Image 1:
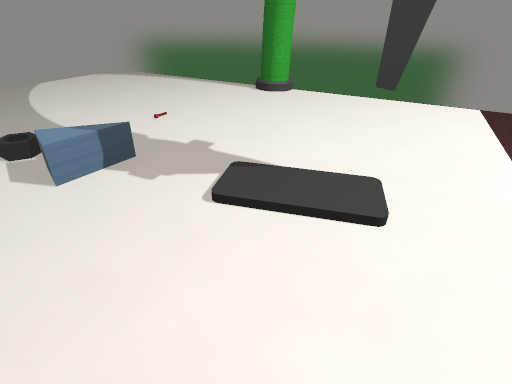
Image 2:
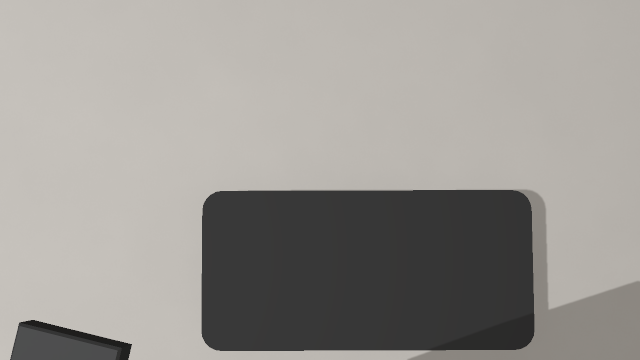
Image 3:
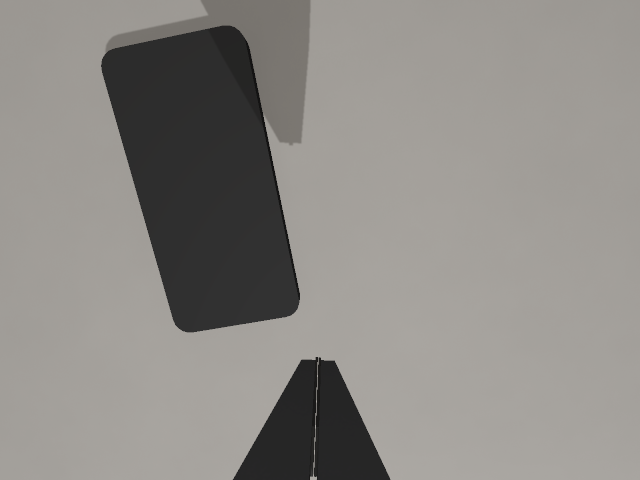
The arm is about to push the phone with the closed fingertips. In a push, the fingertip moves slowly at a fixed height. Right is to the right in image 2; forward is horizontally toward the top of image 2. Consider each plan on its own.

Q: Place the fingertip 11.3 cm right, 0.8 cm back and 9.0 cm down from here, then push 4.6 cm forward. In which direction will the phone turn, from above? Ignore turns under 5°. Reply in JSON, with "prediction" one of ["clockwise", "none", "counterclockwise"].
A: {"prediction": "counterclockwise"}

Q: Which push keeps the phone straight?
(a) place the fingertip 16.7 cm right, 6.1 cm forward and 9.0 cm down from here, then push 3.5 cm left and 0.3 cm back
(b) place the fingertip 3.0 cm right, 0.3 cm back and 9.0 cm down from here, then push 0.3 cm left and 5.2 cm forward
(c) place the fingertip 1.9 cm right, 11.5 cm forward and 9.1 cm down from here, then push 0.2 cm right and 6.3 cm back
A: (a)

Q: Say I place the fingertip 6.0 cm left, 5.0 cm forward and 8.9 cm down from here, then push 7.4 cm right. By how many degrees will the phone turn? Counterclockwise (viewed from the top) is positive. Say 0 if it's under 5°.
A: 0

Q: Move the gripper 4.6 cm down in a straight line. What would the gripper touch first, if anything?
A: Nothing

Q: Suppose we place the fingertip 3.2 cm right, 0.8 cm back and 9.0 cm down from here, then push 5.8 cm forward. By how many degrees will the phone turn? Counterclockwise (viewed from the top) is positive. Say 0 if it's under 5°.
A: -24

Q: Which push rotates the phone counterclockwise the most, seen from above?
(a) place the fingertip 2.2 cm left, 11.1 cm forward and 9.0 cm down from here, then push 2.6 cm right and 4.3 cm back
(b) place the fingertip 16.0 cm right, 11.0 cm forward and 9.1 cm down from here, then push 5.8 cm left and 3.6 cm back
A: (a)

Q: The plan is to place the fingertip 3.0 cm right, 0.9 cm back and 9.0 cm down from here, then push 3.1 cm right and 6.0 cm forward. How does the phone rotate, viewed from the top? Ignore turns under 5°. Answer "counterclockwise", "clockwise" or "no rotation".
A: clockwise

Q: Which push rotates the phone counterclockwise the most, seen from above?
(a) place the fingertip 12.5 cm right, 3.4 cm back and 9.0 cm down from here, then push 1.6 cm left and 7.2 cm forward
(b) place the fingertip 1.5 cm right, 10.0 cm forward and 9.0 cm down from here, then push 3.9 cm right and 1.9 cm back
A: (a)

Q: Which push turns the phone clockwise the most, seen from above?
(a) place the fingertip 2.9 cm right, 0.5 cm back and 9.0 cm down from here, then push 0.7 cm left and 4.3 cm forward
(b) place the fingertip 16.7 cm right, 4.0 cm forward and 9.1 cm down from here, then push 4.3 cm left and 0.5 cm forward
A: (a)
